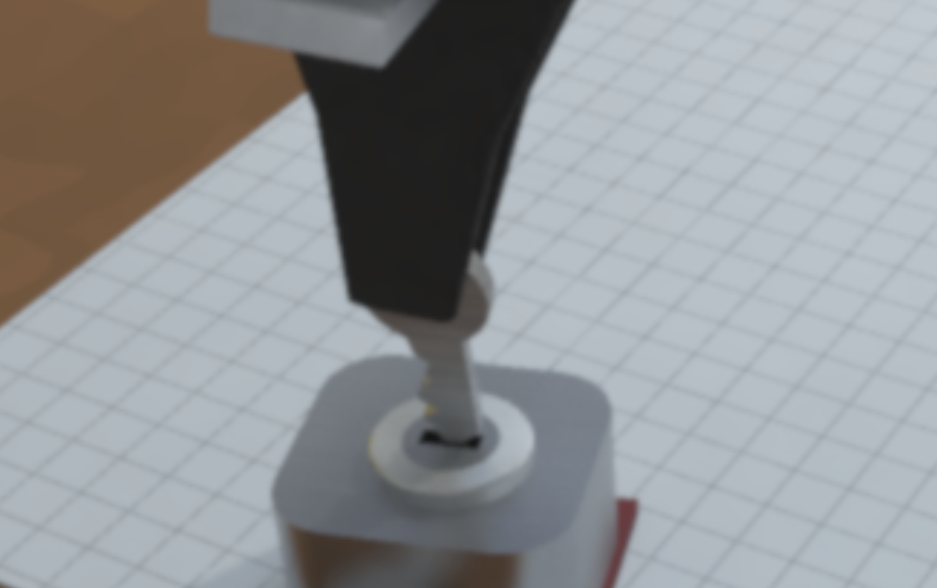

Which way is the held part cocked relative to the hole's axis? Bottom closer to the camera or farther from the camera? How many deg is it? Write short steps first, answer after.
Bottom at [455, 435]
20 mm back along its center line: [437, 342]
If it were straight, that would be at [444, 325]
The difference has a component of 14.4 px closer to the camera
At about 4.21 px/mm, that's 14.4 / 4.21 = 3.4 mm
Its back end leans asin(3.4 / 20) = 10° that way, so its bottom points farther from the camera
Answer: 10° farther

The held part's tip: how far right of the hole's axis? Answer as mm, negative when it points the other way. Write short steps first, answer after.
Bottom at [455, 435], hole at [450, 439]
Gap along the axis ≈ 0.4 mm
Pushed straight in, it lands at [456, 437]
Its miss has a component of 5.3 px right
Scale that way ≈ 6.85 px/mm
Offset = 5.3 / 6.85 = 0.8 mm
Answer: 0.8

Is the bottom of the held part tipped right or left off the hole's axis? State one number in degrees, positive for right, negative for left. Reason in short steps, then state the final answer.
Bottom at [455, 435]
20 mm back along its center line: [437, 342]
If it were straight, that would be at [444, 325]
The difference has a component of 8.6 px left
At about 7.15 px/mm, that's 8.6 / 7.15 = 1.2 mm
Its back end leans asin(1.2 / 20) = 3° that way, so its bottom points right
Answer: 3
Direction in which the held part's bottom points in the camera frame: [0.04, 0.62, 0.78]
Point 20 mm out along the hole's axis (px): [439, 329]
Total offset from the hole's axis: 0.8 mm
